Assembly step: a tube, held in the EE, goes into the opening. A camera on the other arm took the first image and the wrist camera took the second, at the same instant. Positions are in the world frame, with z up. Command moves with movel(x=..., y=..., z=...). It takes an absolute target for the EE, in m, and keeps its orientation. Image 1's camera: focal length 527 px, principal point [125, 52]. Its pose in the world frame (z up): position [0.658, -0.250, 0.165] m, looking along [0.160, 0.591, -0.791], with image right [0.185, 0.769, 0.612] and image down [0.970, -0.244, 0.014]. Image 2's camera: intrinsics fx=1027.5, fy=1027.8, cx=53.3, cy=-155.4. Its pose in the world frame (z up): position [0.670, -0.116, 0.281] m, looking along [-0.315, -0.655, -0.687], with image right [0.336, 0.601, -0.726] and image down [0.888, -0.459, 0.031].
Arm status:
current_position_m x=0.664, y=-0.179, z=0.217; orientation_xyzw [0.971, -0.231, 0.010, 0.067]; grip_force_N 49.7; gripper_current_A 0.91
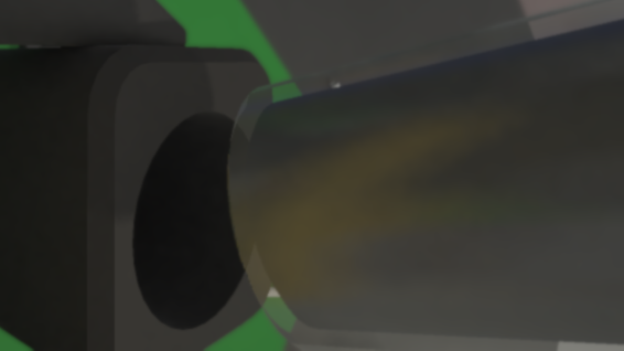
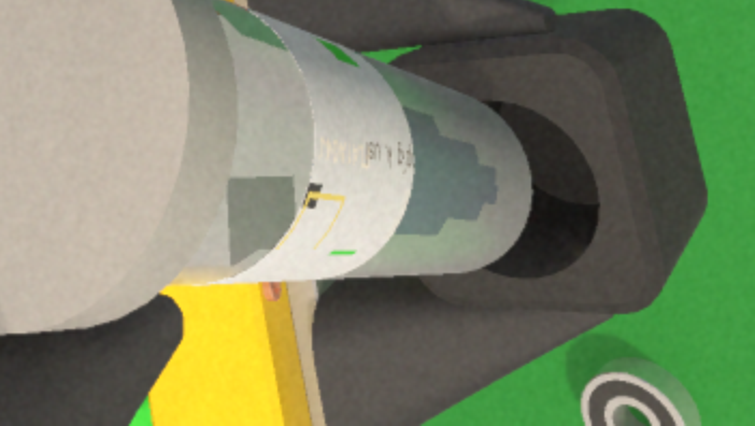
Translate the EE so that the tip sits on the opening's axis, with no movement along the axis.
movel(x=0.670, y=-0.176, z=0.217)

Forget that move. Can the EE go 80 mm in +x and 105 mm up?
movel(x=0.744, y=-0.179, z=0.322)
